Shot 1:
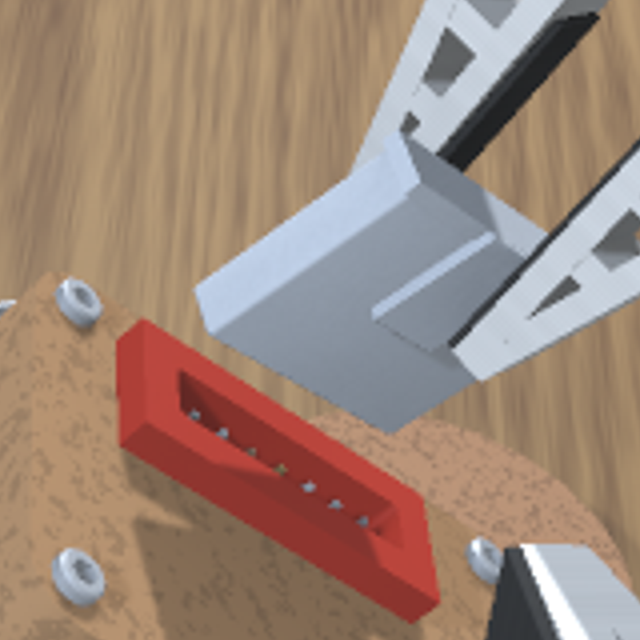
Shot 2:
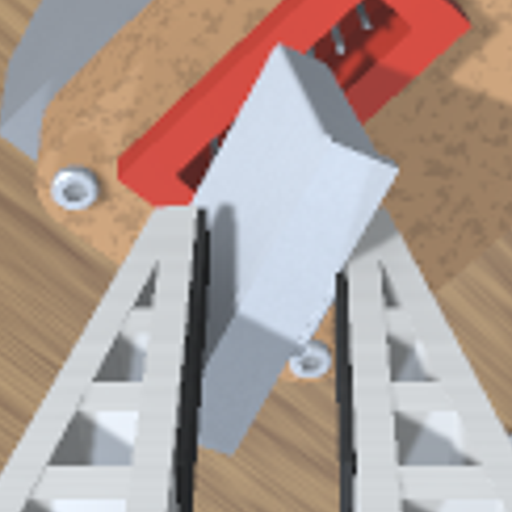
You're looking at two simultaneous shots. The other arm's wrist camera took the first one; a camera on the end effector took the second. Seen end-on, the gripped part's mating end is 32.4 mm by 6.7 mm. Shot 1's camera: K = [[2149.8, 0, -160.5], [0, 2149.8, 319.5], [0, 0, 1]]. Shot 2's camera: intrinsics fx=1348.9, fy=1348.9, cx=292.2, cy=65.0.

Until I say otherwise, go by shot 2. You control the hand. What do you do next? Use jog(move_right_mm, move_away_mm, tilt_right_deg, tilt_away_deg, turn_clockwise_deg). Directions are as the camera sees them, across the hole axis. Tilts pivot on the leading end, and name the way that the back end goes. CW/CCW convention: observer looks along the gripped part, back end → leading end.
jog(7.8, -2.7, -5, 4, 16)
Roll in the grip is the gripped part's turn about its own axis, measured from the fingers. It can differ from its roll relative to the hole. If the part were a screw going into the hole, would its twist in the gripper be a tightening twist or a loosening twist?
It would be a tightening twist of 28 degrees.
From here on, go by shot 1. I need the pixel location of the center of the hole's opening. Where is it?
(292, 460)
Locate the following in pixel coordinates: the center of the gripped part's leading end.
(294, 364)
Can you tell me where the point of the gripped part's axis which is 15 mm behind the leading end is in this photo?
(406, 288)
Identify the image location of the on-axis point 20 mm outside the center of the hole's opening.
(425, 355)
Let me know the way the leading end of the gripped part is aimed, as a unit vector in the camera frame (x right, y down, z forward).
[-0.67, 0.53, 0.51]
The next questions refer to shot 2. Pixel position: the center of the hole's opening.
(292, 103)
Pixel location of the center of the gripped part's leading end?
(236, 175)
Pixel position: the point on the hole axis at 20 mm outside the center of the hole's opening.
(313, 195)
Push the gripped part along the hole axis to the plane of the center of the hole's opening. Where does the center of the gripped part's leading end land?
(230, 135)
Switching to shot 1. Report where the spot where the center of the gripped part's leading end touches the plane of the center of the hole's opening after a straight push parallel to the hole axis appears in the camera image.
(237, 411)
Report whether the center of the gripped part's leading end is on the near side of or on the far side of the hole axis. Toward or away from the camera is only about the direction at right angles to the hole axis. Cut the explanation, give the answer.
Near side
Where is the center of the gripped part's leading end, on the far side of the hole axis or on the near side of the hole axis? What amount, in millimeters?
2.5 mm to the near side
